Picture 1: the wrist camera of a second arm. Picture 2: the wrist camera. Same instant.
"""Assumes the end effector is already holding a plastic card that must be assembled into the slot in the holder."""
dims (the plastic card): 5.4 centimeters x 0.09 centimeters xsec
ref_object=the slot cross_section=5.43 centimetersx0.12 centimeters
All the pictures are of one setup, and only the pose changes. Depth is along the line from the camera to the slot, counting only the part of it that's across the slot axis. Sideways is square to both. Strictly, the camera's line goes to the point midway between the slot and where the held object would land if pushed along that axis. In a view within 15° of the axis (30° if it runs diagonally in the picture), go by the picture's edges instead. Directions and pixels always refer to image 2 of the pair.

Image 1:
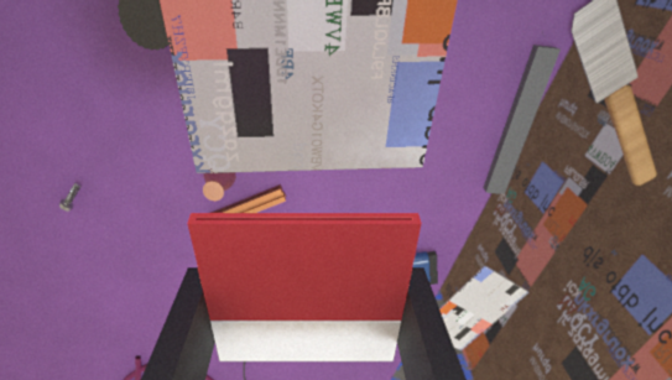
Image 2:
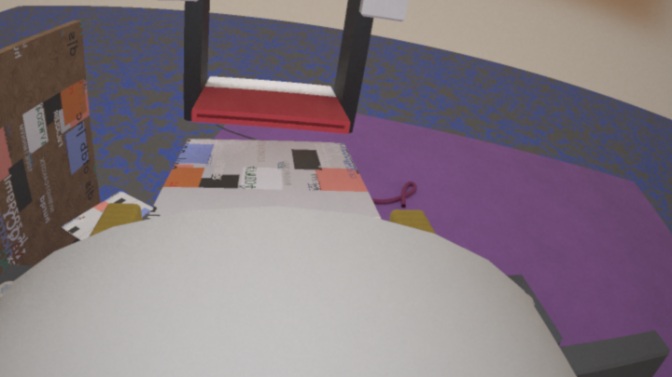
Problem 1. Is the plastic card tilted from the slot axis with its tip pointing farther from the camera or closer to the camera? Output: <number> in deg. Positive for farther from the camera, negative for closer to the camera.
2.7

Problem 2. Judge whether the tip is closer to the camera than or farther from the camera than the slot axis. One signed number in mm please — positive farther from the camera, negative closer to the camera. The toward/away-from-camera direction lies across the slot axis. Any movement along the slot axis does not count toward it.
3.8

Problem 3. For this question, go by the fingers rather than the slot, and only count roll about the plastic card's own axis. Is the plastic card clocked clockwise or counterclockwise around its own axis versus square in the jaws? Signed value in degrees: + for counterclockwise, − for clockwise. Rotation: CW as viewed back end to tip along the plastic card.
0.0

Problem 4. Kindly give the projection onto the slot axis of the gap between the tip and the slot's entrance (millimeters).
11.3

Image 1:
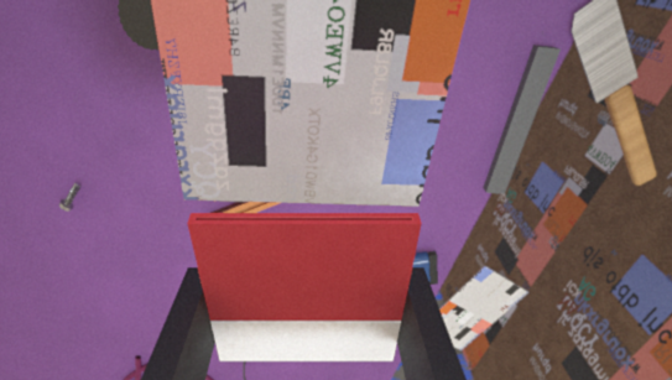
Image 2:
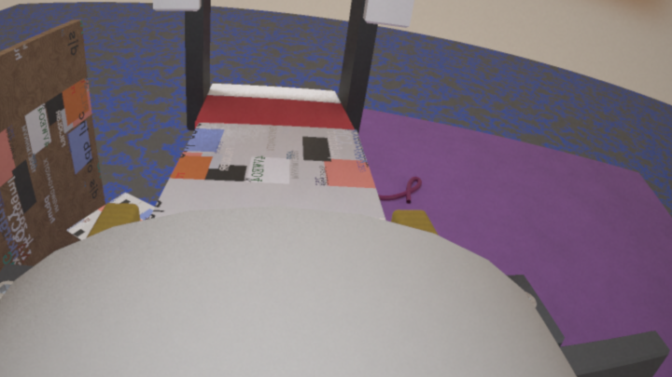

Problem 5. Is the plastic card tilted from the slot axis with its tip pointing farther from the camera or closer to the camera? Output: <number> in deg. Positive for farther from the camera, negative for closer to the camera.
-1.1

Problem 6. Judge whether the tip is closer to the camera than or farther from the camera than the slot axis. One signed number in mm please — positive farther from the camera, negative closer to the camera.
-4.8

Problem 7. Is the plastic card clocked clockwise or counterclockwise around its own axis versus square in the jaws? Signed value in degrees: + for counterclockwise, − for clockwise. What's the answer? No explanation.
0.0

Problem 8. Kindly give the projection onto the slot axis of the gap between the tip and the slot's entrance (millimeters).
7.8

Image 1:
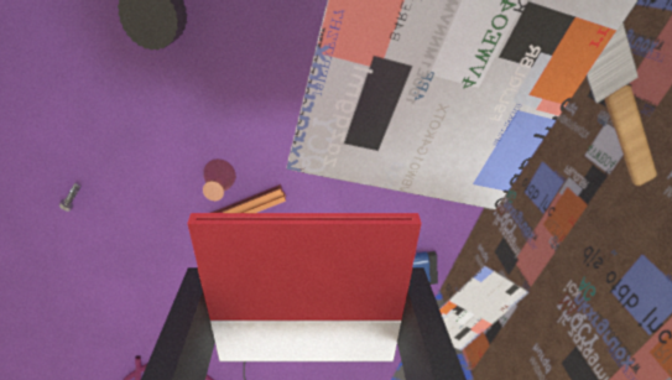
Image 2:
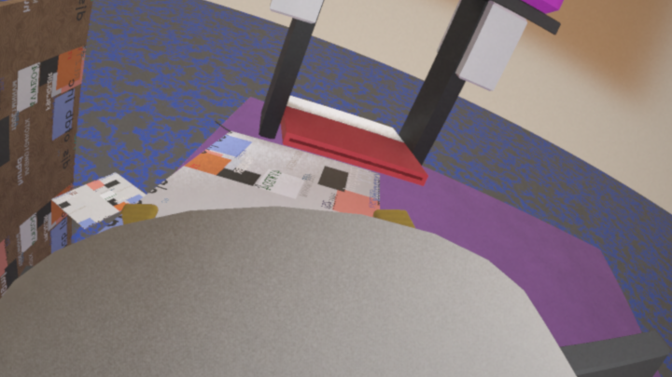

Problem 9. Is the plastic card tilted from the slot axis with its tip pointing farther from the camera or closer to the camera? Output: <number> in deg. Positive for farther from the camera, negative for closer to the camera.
10.7

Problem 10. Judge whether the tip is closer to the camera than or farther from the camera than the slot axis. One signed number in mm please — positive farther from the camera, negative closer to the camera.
-13.4

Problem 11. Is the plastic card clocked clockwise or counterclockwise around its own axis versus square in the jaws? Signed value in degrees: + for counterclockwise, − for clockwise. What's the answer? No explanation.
-10.9

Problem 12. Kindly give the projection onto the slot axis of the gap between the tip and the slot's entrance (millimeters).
7.9
